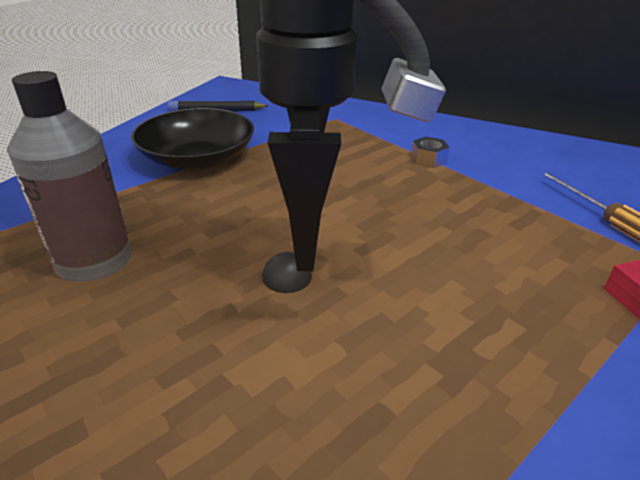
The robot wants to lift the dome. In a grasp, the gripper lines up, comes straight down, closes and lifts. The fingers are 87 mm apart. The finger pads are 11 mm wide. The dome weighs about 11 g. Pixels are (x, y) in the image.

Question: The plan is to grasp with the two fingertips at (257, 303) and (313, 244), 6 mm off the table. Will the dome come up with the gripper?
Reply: Yes
